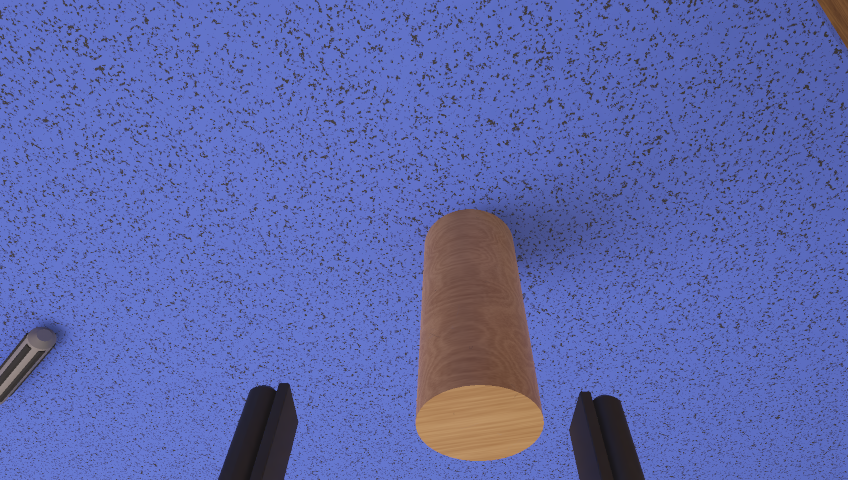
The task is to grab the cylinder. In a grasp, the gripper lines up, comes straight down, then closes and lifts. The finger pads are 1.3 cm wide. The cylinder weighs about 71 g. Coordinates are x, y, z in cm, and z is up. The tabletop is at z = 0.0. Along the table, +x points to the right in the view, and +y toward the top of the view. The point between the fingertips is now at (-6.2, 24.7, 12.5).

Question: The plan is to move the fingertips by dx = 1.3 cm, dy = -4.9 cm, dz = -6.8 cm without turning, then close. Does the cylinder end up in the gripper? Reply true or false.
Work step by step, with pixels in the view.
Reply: Open fingertips: (392, 328) and (551, 332)
Their height above the table: 5.7 cm
Way in: clear.
The fingers overlap it by 3.6 cm from their tips.
Width at the pads: 3.9 cm
Once gripped, the pads press on it head-on.
Weight: about 71 g
Center of mass: (473, 319), 0.5 cm horizontally from the middle of where it's gripped
The pads can hold that.
Answer: true

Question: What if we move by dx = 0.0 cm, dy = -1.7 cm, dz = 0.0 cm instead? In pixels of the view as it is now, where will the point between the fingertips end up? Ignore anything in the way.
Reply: (432, 453)

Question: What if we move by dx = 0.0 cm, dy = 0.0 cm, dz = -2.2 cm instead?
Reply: (434, 329)

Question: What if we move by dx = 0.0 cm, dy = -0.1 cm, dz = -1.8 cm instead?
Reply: (434, 342)

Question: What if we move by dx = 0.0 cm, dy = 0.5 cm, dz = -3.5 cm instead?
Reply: (435, 279)

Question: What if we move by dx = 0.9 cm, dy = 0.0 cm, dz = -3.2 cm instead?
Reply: (471, 299)

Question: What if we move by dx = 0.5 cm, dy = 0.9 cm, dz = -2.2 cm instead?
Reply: (456, 300)
